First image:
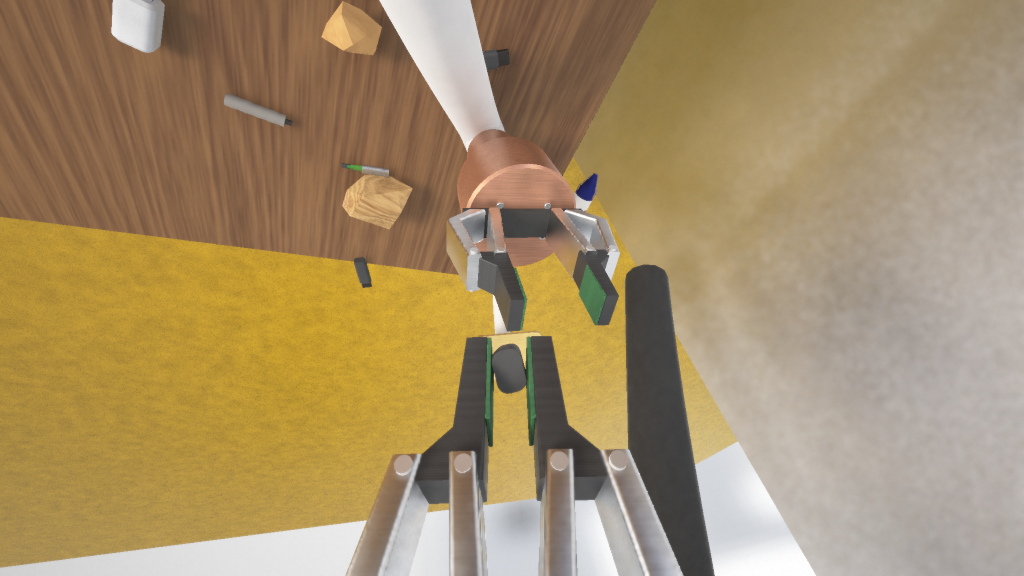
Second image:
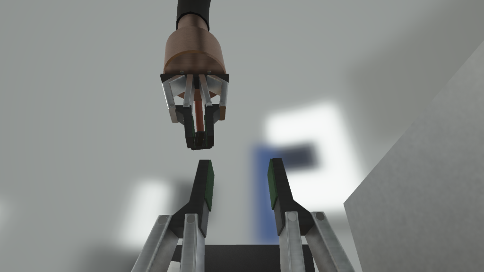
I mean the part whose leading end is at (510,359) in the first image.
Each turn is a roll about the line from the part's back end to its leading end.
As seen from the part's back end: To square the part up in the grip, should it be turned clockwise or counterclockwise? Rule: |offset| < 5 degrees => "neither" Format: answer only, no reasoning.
clockwise
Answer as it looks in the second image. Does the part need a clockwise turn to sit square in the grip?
no
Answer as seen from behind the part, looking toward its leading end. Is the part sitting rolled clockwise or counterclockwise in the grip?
counterclockwise
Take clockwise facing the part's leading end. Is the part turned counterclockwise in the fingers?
no
